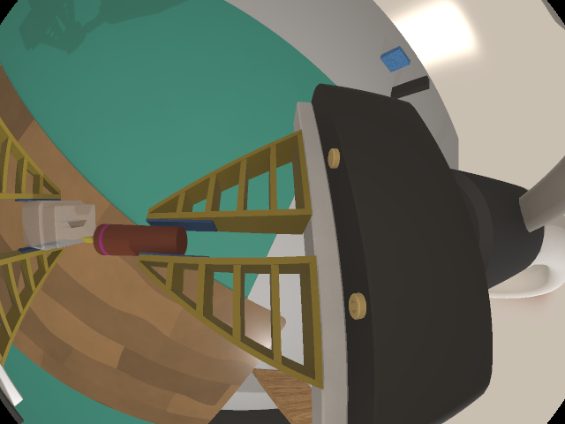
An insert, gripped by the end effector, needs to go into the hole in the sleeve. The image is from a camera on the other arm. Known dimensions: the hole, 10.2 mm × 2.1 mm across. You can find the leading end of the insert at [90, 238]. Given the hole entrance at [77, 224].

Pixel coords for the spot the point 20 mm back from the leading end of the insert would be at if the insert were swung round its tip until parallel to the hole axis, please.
[136, 242]

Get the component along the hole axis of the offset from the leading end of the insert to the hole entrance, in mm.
6.6 mm

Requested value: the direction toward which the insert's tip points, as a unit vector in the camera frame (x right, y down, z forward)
[-0.99, 0.02, -0.12]

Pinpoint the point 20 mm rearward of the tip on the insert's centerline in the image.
[136, 240]

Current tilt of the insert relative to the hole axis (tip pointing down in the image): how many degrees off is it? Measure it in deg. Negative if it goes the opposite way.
2

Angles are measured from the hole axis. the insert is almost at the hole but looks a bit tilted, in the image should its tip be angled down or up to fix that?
its tip should be angled up.

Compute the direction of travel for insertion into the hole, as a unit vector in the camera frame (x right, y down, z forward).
[-0.99, -0.01, -0.13]

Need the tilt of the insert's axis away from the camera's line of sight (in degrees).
45 degrees
